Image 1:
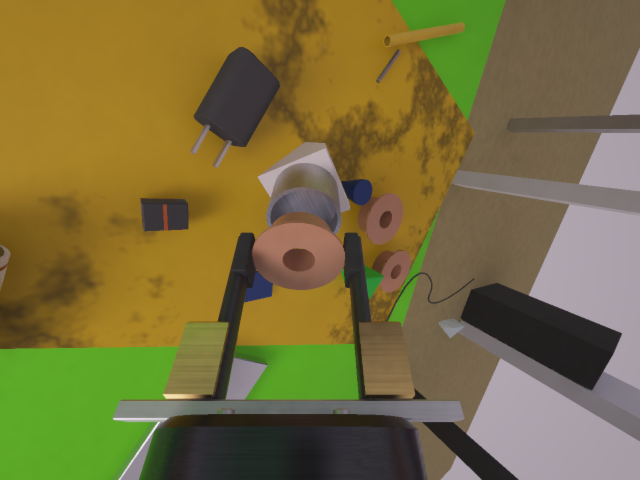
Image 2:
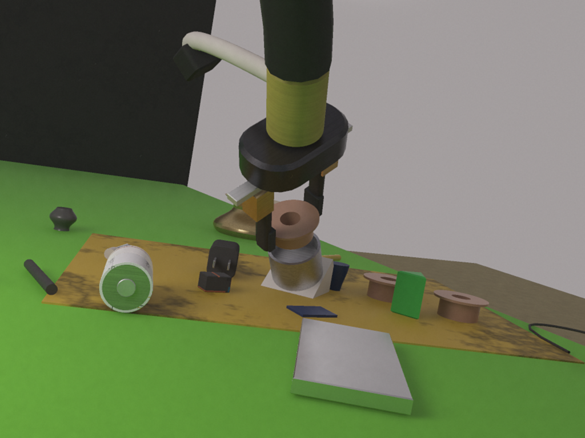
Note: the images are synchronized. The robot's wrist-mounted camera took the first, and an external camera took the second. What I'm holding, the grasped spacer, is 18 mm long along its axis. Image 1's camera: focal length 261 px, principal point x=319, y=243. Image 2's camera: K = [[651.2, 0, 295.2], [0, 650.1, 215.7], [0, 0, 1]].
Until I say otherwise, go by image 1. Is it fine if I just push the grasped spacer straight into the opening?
Yes. It's lined up and straight, so push it straight in.
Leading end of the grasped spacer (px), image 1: x=300, y=237
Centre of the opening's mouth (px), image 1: x=304, y=220
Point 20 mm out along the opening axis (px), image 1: x=302, y=241
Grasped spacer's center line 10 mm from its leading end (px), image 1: x=299, y=249
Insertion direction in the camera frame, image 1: [0.00, -0.65, 0.76]
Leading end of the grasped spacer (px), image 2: x=292, y=234
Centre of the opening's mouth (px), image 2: x=293, y=245
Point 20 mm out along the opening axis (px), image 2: x=291, y=228
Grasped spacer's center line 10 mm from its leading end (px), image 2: x=291, y=225
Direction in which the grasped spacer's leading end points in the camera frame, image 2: [0.09, 0.75, 0.65]
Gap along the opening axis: 14.7 mm
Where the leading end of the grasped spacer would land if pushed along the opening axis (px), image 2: x=294, y=247
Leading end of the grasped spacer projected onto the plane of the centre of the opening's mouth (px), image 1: x=302, y=222
